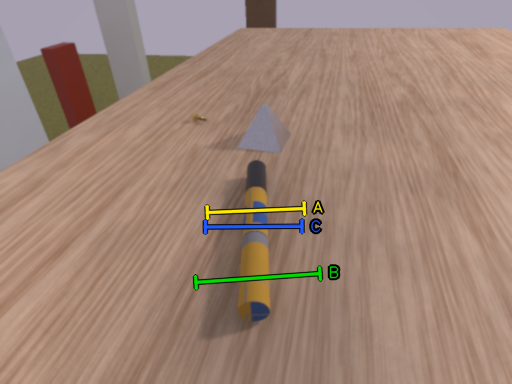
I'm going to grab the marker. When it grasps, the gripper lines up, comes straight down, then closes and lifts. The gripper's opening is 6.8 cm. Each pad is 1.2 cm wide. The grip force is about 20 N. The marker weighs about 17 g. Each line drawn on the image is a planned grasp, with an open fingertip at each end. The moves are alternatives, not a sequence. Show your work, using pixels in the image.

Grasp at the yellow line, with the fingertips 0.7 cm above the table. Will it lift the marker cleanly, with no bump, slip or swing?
Open fingertips: (207, 212) and (304, 208)
Way in: clear.
The fingers overlap it by 0.9 cm from their tips.
Width at the pads: 1.6 cm
Once gripped, the pads press on it head-on.
Weight: about 17 g
Center of mass: (255, 221), 1.3 cm horizontally from the middle of where it's gripped
The pads can hold that.
Answer: Yes

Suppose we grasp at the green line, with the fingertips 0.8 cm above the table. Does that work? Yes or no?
Open fingertips: (195, 282) and (320, 273)
Way in: clear.
The fingers overlap it by 0.8 cm from their tips.
Width at the pads: 1.5 cm
Once gripped, the pads press on it about 5° from head-on.
Weight: about 17 g
Center of mass: (255, 221), 4.9 cm horizontally from the middle of where it's gripped
The pads can hold that.
Answer: Yes
